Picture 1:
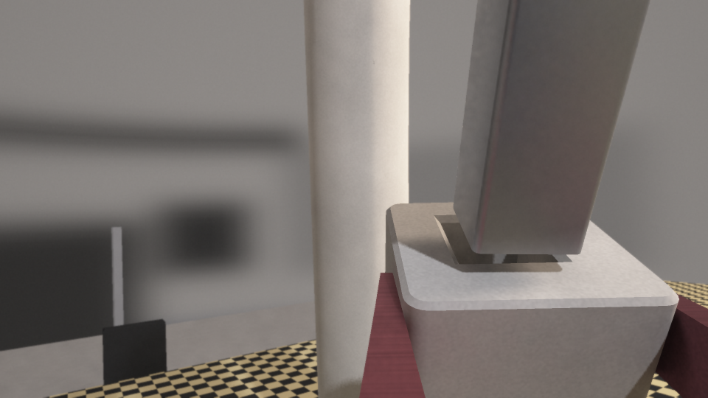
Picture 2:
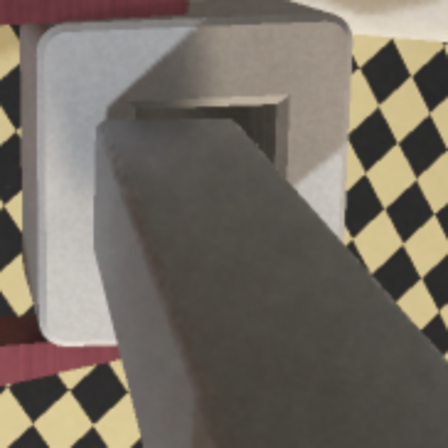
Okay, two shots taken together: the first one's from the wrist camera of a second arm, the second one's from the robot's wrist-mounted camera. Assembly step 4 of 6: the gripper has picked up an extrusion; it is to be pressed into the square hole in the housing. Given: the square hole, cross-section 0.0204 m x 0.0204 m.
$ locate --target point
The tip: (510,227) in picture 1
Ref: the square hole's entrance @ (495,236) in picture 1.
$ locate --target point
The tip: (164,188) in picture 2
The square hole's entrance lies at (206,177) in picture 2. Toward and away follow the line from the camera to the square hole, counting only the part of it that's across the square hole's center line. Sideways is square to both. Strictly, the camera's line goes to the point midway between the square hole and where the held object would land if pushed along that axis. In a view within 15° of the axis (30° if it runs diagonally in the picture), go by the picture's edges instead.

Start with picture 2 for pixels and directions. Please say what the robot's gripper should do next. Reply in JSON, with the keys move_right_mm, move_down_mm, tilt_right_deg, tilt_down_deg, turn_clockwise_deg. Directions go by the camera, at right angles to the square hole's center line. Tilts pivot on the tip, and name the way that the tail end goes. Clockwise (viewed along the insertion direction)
{"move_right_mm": 7.0, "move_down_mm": -0.6, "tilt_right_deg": 3, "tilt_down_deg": -1, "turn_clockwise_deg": -1}
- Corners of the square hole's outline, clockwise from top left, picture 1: (440,217), (523,215), (562,258), (460,260)
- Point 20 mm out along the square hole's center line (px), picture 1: (506,149)
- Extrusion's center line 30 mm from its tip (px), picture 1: (539,75)
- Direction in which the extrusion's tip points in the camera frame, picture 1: [0.00, 0.90, 0.44]
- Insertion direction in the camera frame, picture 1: [0.02, 0.92, 0.39]
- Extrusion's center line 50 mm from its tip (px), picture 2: (215,290)
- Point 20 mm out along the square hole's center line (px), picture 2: (235,206)
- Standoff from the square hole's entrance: 5.6 mm
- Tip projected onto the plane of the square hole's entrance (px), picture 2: (158,180)
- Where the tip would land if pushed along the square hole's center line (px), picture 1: (507,251)
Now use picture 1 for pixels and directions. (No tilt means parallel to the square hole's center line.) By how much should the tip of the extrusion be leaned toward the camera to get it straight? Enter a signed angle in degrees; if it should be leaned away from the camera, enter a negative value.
2°
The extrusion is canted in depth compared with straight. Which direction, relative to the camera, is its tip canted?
Away from the camera
